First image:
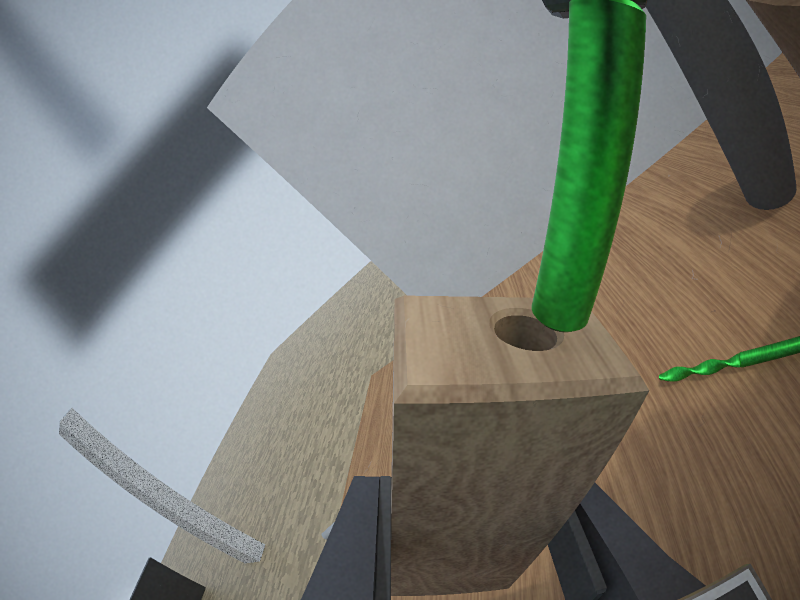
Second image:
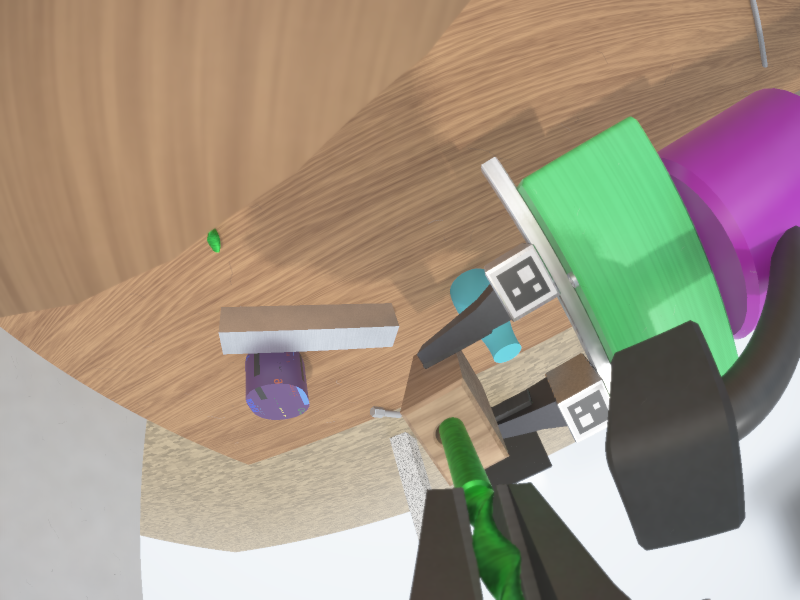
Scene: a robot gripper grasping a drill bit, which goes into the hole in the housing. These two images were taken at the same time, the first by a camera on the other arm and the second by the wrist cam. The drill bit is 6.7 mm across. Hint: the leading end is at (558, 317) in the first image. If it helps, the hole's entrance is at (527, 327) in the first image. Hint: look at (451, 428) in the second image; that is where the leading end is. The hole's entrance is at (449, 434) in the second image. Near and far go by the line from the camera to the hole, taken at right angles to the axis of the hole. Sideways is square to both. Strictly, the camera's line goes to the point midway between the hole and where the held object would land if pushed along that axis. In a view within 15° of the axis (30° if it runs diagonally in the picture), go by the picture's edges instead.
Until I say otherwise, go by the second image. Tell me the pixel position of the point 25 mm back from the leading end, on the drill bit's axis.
(469, 477)
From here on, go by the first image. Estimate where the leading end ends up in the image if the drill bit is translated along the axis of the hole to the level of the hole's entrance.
(553, 336)
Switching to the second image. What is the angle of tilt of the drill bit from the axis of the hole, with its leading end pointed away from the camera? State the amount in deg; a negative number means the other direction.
1
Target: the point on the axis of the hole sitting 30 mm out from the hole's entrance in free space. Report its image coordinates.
(454, 500)
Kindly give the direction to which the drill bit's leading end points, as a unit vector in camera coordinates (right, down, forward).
[0.01, -0.09, 1.00]
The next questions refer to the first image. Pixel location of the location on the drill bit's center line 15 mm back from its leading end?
(589, 185)
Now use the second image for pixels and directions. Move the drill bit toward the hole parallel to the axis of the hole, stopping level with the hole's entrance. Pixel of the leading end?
(451, 423)
